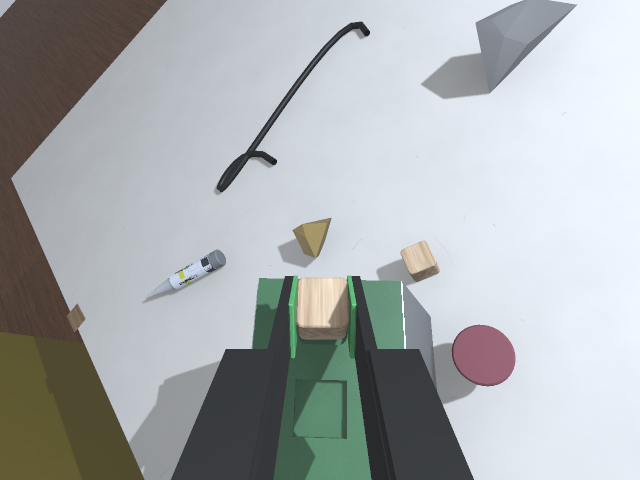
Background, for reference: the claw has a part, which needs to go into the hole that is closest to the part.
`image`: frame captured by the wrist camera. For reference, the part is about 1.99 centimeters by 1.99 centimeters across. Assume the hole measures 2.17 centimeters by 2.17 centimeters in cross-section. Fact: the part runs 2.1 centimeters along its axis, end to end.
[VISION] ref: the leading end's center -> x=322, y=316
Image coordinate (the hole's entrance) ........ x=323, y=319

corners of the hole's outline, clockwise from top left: x=300, y=295, x=347, y=296, x=346, y=345, x=297, y=343
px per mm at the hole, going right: 2.2
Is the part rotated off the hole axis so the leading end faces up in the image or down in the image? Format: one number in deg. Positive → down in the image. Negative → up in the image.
5.0
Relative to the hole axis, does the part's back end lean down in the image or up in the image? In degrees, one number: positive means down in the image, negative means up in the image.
-5.0
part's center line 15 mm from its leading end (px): x=322, y=305
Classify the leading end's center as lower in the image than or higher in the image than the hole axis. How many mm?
0 mm
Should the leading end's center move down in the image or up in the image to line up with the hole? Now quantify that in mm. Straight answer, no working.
0 mm
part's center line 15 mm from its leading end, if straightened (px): x=321, y=309
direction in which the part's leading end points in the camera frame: [0.00, 0.47, 0.88]
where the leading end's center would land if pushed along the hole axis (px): x=322, y=319
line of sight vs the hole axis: 10.6°
